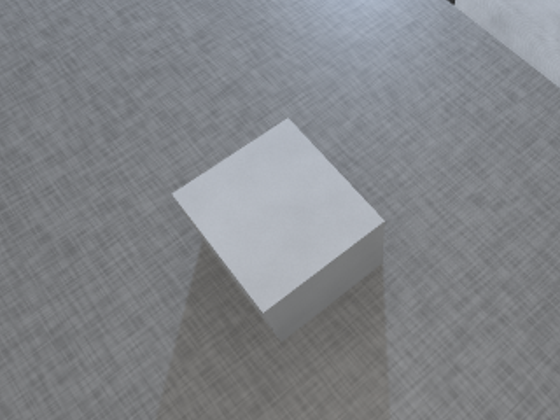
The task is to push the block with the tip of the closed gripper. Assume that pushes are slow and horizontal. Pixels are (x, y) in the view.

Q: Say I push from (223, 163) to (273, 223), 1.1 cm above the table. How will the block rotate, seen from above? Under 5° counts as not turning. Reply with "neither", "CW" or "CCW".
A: neither
